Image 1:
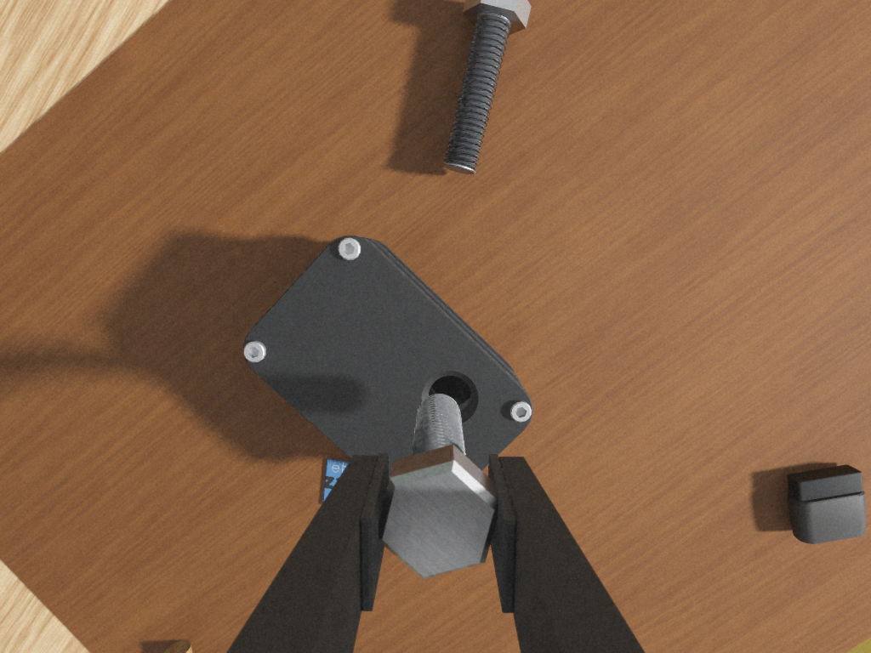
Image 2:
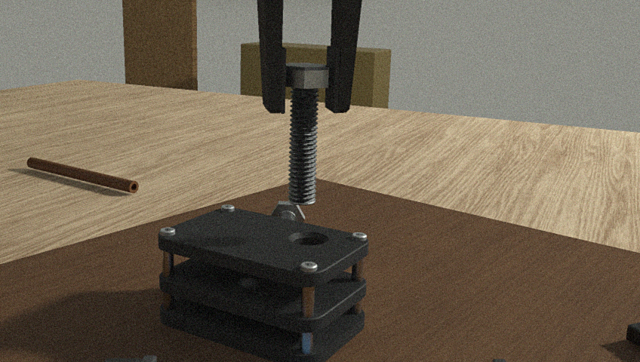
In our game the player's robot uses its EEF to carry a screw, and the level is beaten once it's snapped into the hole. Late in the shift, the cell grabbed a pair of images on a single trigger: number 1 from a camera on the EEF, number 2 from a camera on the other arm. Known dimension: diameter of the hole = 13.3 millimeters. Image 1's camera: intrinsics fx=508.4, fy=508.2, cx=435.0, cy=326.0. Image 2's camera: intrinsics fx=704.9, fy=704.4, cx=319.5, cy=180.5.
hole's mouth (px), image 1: (450, 398)
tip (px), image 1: (438, 413)
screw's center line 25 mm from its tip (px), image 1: (438, 448)
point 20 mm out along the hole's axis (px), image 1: (451, 420)
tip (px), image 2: (301, 201)
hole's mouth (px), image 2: (308, 238)
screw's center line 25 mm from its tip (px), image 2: (303, 143)
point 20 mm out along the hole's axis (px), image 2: (310, 193)
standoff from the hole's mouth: 16.3 mm
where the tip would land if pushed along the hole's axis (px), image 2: (300, 238)
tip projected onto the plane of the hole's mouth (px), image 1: (439, 396)
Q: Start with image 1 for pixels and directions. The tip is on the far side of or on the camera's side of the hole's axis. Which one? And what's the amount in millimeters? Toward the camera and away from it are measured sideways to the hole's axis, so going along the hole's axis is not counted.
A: 0.7 mm to the camera's side
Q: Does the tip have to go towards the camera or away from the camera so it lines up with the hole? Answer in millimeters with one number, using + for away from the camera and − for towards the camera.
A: 0.7
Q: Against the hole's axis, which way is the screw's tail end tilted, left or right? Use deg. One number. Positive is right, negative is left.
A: 0
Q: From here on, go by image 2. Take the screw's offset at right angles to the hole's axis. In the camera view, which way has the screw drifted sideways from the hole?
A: To the left
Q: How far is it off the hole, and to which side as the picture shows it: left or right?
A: 3.4 mm to the left
